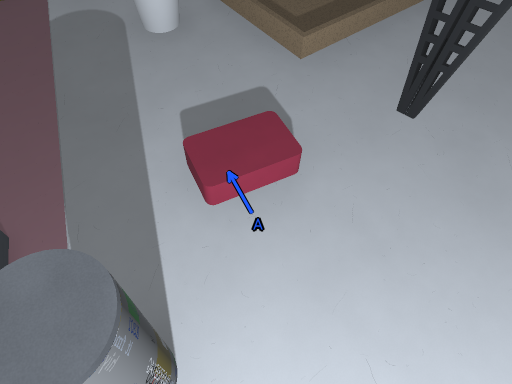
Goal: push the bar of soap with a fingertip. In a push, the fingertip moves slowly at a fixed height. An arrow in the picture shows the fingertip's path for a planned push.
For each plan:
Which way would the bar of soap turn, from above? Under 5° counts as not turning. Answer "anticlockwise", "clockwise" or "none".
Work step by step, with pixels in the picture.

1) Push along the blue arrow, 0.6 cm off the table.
Center of mass: (242, 155)
Path: (251, 212) to (228, 172)
Looking along the push, its line passes 1.7 cm left of the center of mass.
Pushing on the left turns it clockwise.
Answer: clockwise
